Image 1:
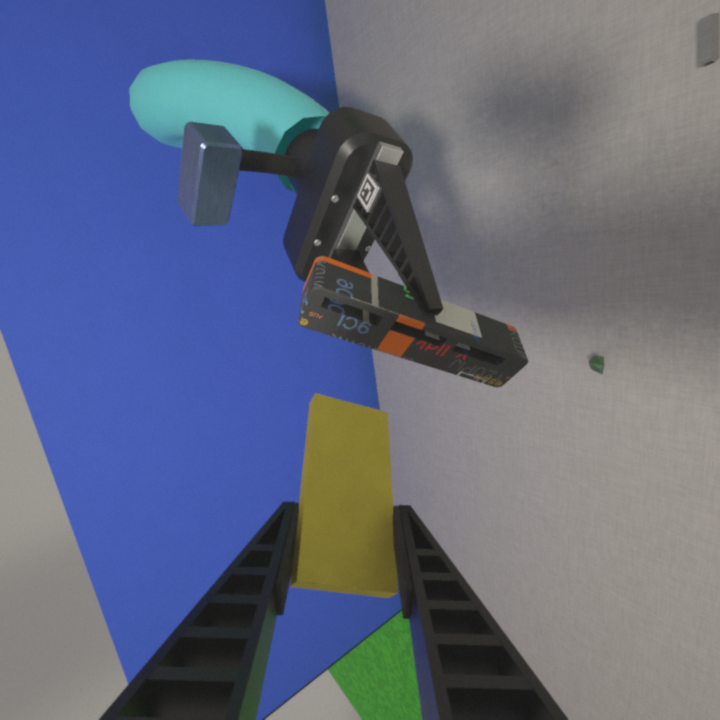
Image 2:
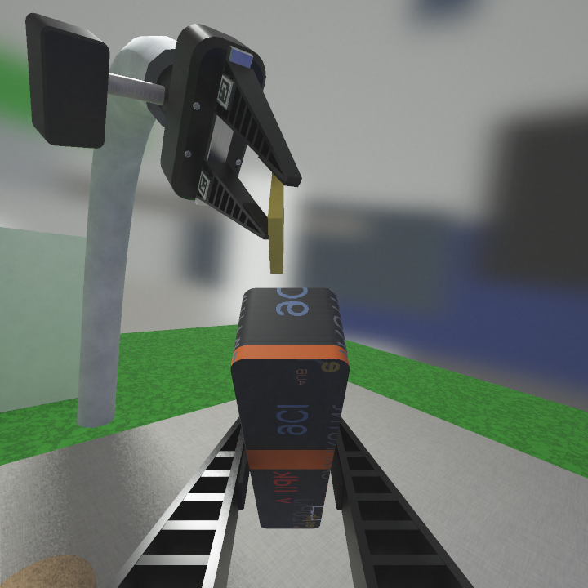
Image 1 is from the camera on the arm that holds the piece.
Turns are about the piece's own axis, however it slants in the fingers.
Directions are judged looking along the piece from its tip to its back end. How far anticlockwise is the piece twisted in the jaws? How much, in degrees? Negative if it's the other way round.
21

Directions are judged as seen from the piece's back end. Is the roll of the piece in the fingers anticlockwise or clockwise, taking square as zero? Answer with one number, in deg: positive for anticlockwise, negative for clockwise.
-21
